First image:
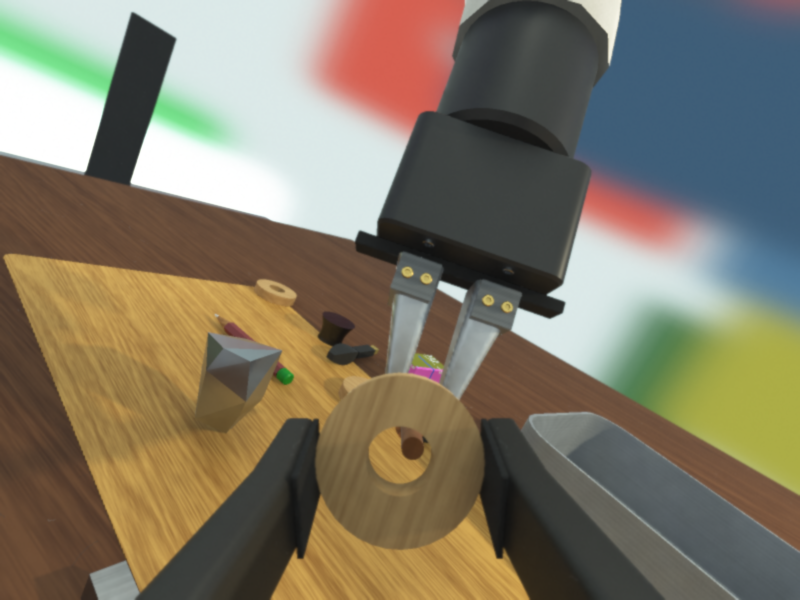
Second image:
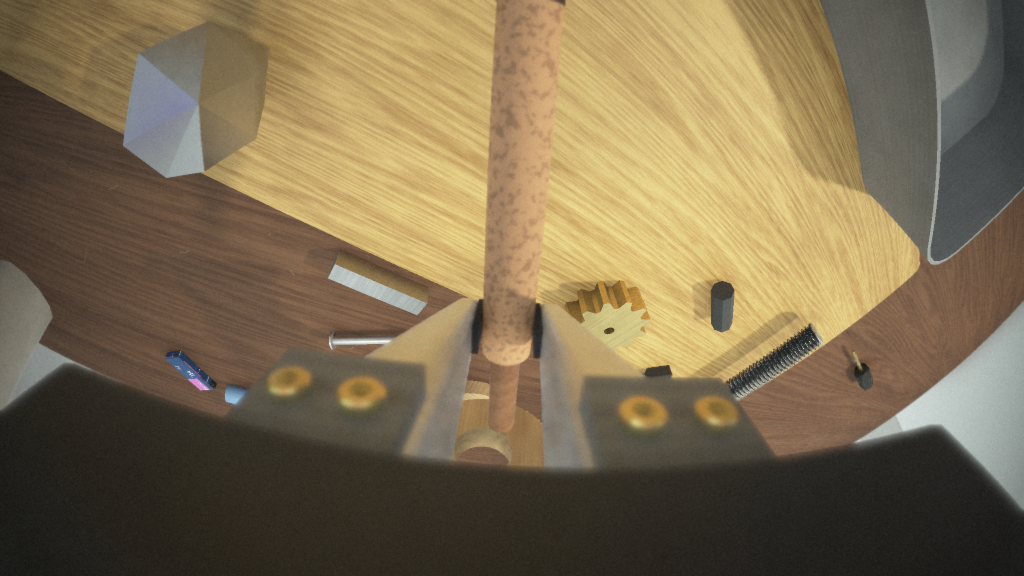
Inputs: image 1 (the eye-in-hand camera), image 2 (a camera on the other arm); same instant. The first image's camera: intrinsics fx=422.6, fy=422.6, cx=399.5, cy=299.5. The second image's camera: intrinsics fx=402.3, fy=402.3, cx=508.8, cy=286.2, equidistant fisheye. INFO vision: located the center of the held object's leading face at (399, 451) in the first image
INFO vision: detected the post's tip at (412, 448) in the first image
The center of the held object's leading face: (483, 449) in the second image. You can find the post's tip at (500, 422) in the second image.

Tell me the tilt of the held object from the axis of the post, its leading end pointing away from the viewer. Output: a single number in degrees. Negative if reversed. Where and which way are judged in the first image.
2
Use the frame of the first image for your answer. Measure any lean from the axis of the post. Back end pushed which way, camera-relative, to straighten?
Away from the camera.
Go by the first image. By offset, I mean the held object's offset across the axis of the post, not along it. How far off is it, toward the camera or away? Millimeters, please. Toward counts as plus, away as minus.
+3 mm
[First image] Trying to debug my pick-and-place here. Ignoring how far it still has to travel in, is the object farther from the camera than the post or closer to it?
Closer
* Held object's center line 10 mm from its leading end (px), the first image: (400, 461)
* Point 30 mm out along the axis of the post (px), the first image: (416, 484)
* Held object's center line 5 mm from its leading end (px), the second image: (482, 459)
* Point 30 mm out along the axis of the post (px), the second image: (497, 476)
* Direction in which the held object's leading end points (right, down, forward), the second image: [0.07, -0.87, -0.49]
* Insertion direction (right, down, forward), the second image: [0.06, -0.85, -0.52]
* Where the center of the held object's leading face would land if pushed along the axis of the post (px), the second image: (483, 425)
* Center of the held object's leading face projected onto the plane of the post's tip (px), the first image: (399, 439)
